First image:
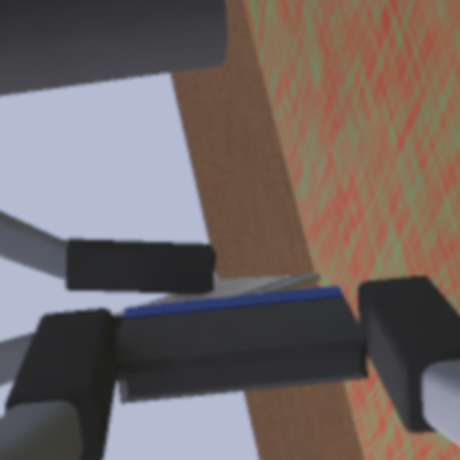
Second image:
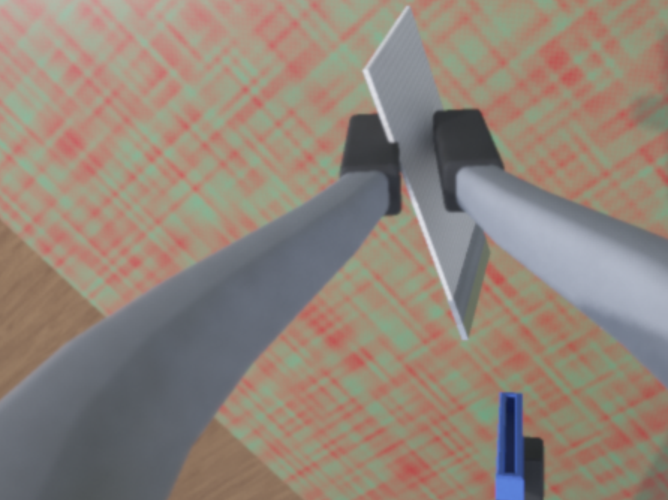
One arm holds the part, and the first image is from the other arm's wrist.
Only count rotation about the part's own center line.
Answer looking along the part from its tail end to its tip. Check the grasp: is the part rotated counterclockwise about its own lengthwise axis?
no
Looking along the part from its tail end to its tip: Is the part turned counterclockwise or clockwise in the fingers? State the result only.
clockwise
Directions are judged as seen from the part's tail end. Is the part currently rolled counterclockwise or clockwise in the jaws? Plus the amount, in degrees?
clockwise, 17°
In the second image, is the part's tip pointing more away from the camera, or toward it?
away
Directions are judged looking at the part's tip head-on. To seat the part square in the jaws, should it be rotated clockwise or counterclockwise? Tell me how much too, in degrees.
clockwise, 17°
